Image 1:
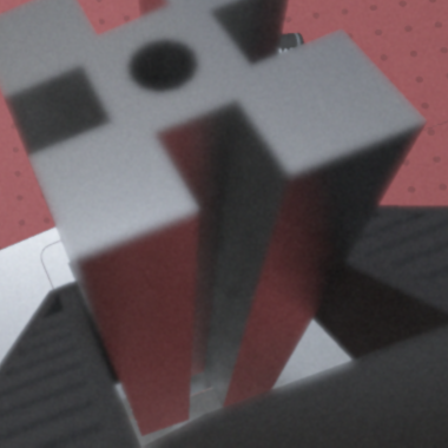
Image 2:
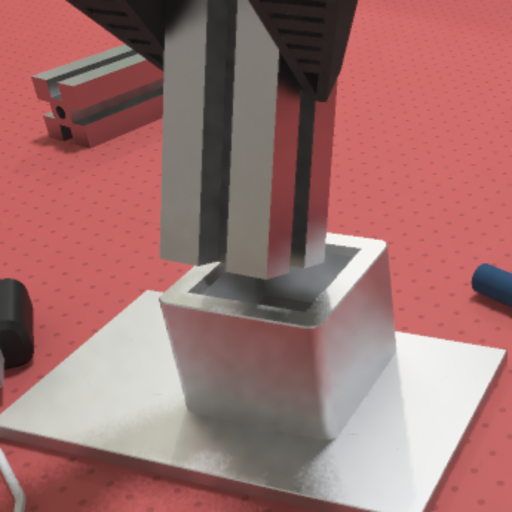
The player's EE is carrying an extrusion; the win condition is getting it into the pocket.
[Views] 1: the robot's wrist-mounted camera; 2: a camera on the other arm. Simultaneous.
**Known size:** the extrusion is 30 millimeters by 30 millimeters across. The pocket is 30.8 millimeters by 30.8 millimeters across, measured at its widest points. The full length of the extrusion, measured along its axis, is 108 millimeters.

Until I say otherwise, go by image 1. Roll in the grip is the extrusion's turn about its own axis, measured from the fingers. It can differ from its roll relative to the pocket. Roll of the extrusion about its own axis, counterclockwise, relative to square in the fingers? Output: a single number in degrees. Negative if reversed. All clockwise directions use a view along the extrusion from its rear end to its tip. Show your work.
Across its tip, its midline runs from (115, 371) to (236, 328)
Square in the fingers, that would run from (115, 372) to (235, 327)
So it's rolled about 1° clockwise
Answer: -1
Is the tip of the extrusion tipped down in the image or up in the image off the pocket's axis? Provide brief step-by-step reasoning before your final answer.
Tip at (175, 350)
50 mm back along its center line: (171, 276)
If it were straight, that would be at (214, 383)
The difference has a component of 105.2 px up in the image
At about 6.23 px/mm, that's 105.2 / 6.23 = 16.9 mm
Its rear end leans asin(16.9 / 50) = 20° that way, so its tip points down in the image
Answer: down
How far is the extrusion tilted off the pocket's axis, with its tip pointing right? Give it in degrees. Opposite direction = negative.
6
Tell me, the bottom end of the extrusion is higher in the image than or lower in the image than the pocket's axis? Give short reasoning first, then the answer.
Tip at (175, 350), pocket at (158, 300)
Gap along the axis ≈ 8.5 mm
Pushed straight in, it lands at (170, 346)
Its miss has a component of 45.5 px down in the image
Scale that way ≈ 4.09 px/mm
Offset = 45.5 / 4.09 = 11.1 mm
Answer: lower
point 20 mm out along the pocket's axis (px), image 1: (167, 303)
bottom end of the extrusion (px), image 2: (245, 260)
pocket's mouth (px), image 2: (277, 269)
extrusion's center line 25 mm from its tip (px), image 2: (250, 163)
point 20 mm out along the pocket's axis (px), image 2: (266, 202)
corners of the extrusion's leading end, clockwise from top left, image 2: (159, 259), (227, 244), (324, 262), (266, 279)
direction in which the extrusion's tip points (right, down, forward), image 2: [-0.11, 0.96, 0.27]
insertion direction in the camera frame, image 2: [0.03, 0.82, 0.57]
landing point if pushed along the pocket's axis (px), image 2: (250, 289)
